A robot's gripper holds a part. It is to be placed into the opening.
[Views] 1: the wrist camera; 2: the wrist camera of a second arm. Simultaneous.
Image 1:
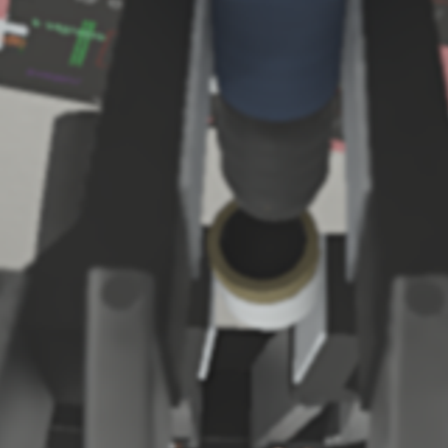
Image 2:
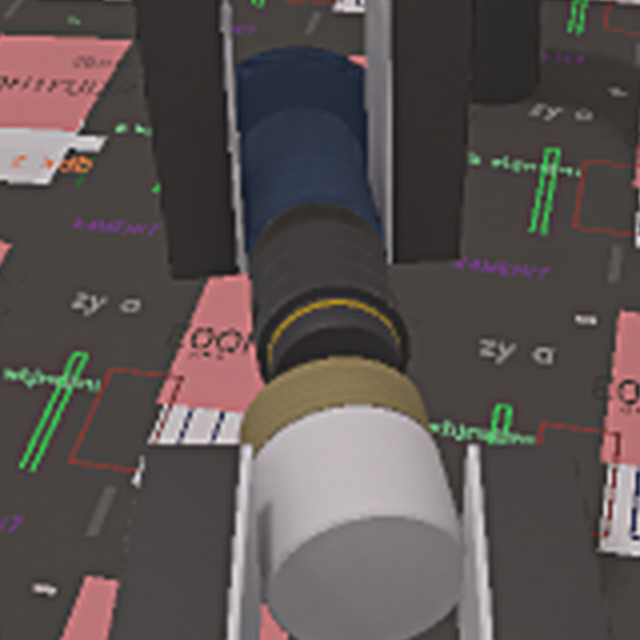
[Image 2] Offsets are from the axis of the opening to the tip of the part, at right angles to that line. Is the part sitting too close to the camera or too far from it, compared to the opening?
Too far
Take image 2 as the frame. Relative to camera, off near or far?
Far
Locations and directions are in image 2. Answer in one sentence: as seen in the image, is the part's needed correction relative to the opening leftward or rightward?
Its needed correction is leftward.
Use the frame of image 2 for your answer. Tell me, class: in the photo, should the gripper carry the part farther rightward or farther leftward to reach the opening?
It should carry it farther leftward.
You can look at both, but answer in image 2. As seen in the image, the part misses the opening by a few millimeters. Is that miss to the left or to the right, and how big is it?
To the right, 2 mm
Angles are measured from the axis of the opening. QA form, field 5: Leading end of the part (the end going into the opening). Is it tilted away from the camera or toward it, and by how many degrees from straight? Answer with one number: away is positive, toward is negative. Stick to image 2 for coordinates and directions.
-9°
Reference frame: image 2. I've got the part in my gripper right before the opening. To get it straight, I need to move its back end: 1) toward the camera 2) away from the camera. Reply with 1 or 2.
1
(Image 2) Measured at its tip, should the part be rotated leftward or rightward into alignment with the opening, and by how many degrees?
Rightward, 2°
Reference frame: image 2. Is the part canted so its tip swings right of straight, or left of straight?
Left
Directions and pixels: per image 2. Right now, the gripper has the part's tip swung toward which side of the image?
Left
